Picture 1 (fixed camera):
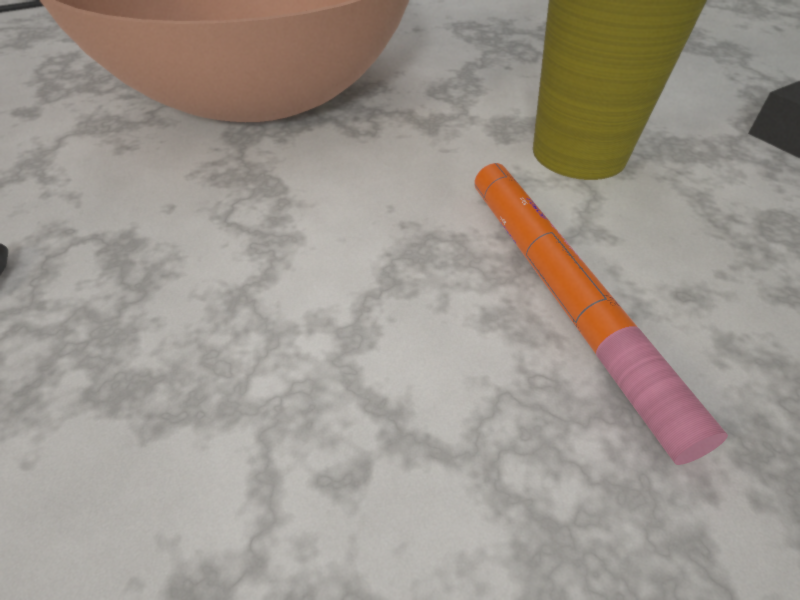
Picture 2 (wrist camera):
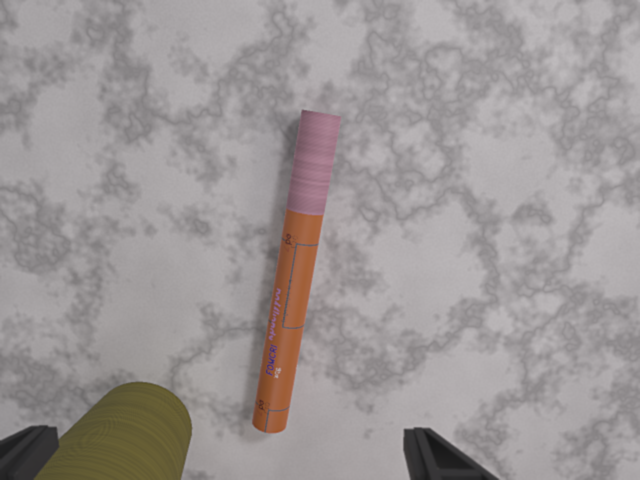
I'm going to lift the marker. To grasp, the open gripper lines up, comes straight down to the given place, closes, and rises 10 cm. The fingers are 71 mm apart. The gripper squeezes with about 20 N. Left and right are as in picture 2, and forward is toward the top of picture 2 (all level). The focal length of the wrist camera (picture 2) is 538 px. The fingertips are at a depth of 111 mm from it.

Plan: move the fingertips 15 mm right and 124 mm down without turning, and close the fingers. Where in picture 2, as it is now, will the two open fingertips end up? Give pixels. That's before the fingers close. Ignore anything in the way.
[231, 269] and [396, 270]

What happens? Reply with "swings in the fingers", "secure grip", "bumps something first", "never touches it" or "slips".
secure grip

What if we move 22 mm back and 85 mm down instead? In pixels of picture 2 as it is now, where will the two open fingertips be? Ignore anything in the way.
[176, 356] and [367, 357]

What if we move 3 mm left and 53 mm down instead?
[132, 334] and [366, 335]

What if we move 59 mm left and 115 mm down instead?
[49, 275] and [219, 276]

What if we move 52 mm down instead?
[141, 336] and [378, 337]
